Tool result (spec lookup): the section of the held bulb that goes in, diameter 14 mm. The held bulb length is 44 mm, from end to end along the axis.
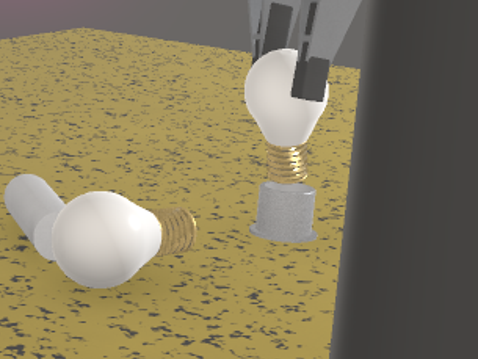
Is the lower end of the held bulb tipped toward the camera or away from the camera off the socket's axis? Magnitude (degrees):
14° away
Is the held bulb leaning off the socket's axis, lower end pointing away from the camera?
Yes
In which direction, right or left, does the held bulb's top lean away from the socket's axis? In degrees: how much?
6° left
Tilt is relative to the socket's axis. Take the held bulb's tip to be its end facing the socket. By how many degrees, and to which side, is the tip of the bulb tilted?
6° to the right
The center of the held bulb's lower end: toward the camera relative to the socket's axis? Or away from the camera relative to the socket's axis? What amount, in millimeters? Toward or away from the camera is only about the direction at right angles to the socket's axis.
Hard to tell from this view: probably between 5.0 mm toward and 6.0 mm away. A closer look or another angle would help.
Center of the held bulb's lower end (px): (287, 175)
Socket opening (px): (287, 186)
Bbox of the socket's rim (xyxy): [264, 181, 310, 192]
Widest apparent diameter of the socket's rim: 46 px
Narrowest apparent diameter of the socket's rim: 10 px
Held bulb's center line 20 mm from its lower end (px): (286, 121)
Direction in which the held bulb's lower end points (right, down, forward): [0.03, 0.90, 0.43]
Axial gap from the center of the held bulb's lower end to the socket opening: 3.2 mm
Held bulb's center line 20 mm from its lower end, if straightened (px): (293, 117)
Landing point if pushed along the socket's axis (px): (286, 185)
